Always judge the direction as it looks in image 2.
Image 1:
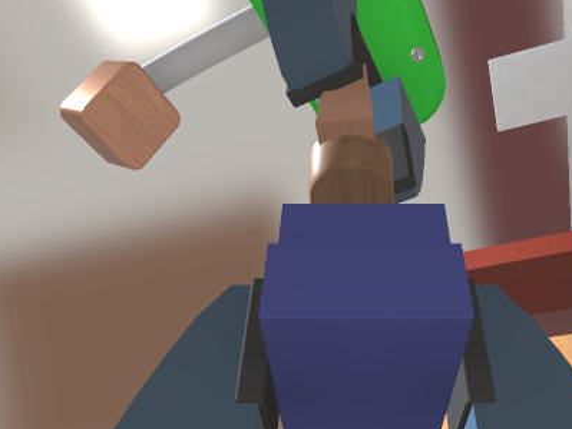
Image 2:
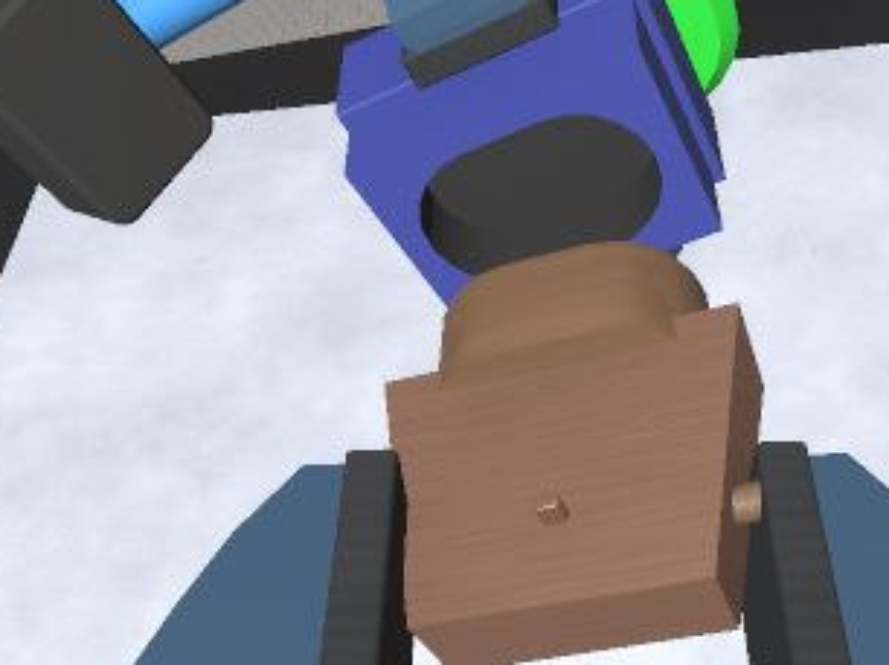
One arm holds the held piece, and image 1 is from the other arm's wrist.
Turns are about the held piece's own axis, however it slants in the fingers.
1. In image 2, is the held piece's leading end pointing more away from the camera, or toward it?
away

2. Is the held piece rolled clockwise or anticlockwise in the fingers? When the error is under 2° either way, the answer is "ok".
anticlockwise

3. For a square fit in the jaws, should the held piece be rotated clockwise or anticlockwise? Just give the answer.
clockwise
